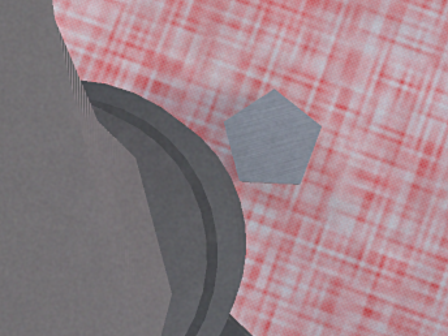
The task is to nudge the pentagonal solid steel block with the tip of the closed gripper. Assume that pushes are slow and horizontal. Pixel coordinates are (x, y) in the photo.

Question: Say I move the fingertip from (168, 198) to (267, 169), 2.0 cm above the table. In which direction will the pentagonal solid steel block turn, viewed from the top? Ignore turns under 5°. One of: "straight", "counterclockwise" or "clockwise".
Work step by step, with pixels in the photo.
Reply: In the photo, it goes mostly right.
The center of mass is at (272, 143).
The push's line passes below the center of mass.
Pushing right, below the center of mass, turns it counterclockwise.
Answer: counterclockwise
